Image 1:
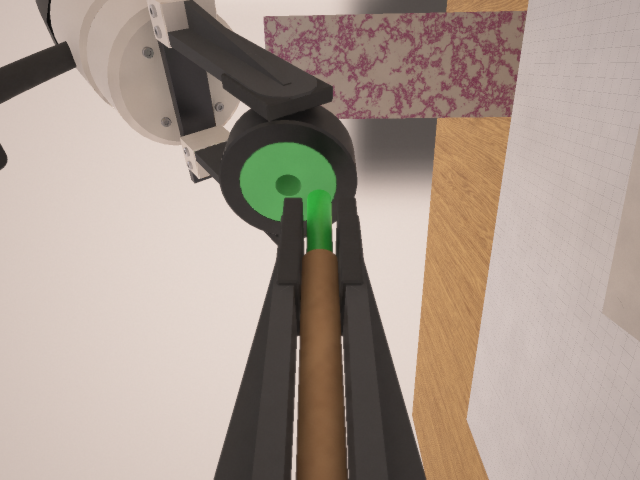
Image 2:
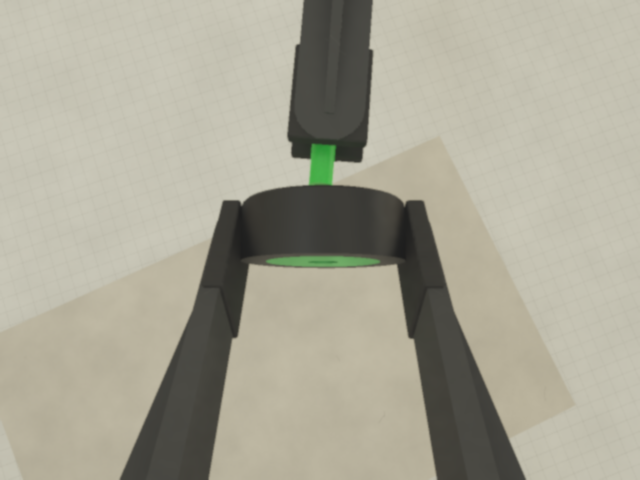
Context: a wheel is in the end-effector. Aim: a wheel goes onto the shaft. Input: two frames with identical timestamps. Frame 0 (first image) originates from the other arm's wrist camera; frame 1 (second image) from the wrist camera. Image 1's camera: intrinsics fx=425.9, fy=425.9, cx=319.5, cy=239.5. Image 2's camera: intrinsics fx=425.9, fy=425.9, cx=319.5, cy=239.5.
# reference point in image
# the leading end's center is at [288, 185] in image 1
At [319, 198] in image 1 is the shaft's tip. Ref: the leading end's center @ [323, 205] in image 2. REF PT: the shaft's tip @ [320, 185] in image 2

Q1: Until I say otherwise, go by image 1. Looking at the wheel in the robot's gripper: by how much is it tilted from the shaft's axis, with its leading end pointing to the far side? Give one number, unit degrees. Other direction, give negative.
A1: -4.4
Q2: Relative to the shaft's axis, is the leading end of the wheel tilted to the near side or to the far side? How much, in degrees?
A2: 4.4 deg to the near side
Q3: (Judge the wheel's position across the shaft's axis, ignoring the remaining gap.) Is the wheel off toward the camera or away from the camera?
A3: away from the camera
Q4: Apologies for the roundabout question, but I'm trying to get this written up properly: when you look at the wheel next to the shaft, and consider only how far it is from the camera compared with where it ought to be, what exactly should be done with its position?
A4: Move it closer to the camera
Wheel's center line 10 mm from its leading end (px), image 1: [289, 169]
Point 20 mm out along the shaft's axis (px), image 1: [318, 161]
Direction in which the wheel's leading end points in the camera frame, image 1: [0.00, 0.67, -0.74]
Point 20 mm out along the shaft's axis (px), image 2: [315, 247]
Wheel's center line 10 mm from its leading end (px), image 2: [323, 238]
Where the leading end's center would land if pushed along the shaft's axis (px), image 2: [325, 176]
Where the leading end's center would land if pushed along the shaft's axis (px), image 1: [287, 202]
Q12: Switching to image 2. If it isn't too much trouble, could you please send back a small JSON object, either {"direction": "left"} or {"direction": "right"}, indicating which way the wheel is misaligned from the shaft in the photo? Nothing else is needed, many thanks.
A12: {"direction": "right"}
